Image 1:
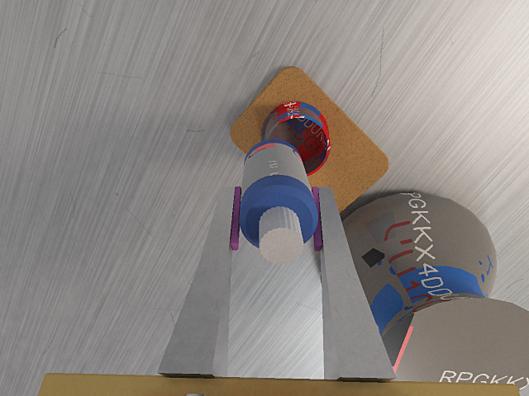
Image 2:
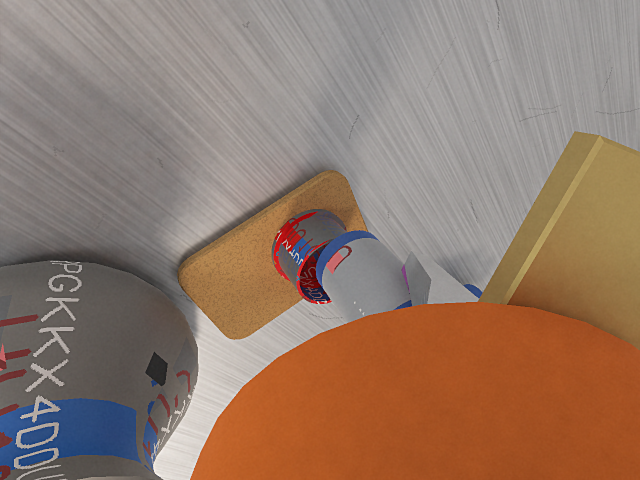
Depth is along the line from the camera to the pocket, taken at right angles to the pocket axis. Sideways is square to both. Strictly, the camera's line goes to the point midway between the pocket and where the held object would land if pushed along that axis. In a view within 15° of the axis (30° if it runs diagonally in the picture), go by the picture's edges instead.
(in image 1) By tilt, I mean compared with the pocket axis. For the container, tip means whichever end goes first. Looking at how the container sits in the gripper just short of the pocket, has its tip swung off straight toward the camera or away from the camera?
Its tip has swung 2° toward the camera.

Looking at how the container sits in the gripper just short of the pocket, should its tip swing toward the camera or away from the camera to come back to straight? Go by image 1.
Its tip should swing 2° away from the camera.

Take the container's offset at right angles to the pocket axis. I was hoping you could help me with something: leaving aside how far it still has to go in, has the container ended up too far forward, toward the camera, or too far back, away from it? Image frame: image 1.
back

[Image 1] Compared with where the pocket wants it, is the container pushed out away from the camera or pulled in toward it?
Pushed out

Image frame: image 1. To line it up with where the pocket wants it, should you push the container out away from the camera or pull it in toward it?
Pull in

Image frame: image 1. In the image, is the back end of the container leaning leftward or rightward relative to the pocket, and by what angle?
Rightward, 2°

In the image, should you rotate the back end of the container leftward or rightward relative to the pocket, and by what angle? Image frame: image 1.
Leftward, 2°

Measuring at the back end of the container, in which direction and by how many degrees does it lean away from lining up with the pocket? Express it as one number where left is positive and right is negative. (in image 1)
-2°

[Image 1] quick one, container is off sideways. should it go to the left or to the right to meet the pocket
to the right

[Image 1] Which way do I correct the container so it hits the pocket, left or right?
right
